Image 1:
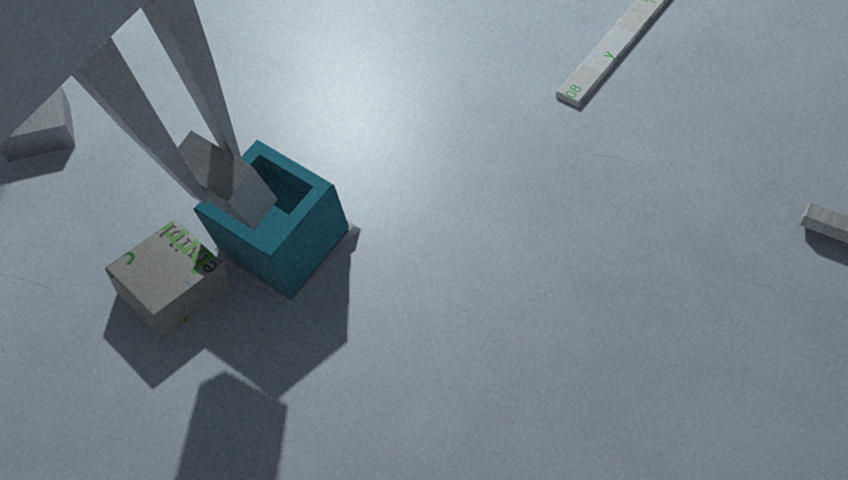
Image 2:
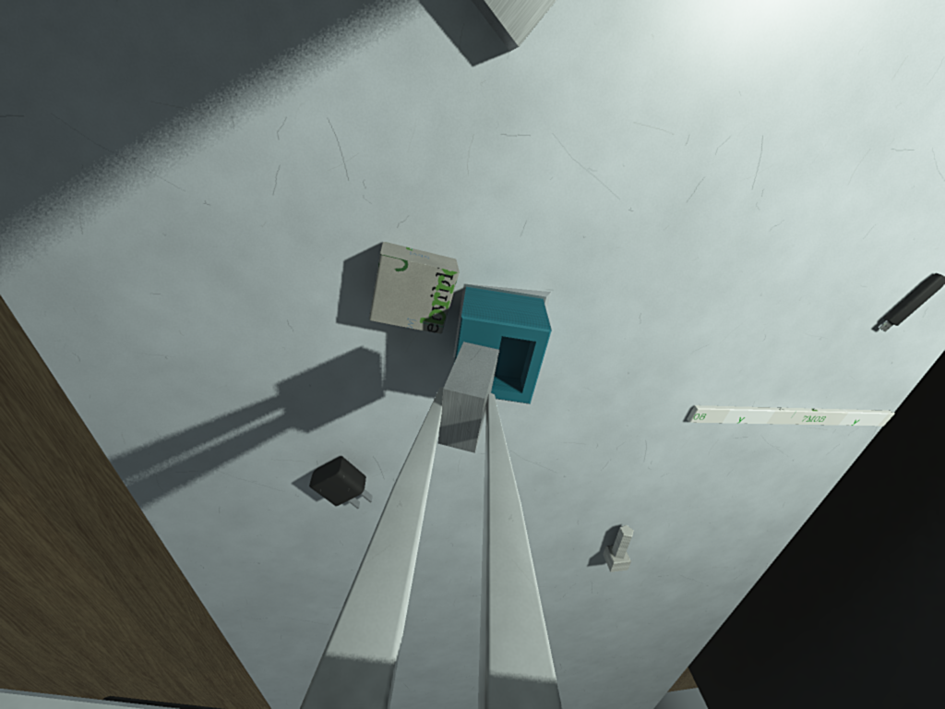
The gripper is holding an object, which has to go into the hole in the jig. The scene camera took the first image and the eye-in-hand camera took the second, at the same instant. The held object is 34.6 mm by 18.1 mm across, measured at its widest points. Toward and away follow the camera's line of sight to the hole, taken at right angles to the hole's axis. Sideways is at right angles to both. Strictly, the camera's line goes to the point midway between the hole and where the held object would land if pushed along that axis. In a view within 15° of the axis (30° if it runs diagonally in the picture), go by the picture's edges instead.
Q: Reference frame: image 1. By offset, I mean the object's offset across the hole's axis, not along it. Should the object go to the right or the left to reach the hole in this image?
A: The right
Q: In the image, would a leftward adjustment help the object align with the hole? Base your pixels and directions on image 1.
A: No
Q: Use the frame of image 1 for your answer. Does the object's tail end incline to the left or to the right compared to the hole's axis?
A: left
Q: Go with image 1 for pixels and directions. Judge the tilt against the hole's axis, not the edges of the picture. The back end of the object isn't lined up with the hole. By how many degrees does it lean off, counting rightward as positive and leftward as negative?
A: -6°
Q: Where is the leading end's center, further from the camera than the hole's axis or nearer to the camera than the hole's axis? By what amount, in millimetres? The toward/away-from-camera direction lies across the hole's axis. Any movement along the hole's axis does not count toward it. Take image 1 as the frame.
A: nearer, 7.6 mm
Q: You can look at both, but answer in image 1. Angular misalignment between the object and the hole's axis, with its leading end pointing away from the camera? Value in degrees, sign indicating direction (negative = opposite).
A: 8
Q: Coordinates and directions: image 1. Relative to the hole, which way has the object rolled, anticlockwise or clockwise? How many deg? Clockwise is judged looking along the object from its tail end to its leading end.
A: anticlockwise, 1°
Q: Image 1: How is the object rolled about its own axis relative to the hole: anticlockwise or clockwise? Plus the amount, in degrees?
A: anticlockwise, 1°
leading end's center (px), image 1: (237, 196)
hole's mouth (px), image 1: (274, 183)
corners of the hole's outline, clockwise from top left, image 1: (259, 154), (313, 186), (289, 215), (234, 181)
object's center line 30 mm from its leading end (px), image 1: (214, 171)
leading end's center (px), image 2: (476, 372)
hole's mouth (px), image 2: (512, 366)
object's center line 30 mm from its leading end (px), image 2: (463, 411)
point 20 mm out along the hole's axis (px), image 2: (514, 387)
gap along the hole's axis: 14.1 mm
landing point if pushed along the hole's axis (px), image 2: (477, 358)
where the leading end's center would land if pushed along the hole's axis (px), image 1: (245, 212)
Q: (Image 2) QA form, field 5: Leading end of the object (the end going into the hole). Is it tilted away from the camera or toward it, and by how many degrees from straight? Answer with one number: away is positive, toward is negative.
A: -3°
